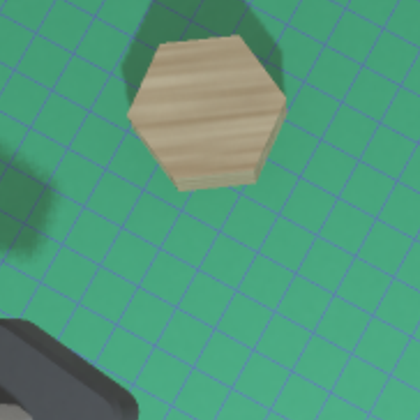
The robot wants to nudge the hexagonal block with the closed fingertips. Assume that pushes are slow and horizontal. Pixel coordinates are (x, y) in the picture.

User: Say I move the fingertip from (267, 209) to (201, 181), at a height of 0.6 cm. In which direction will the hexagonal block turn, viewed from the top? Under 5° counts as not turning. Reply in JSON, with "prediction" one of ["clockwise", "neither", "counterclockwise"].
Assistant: {"prediction": "clockwise"}
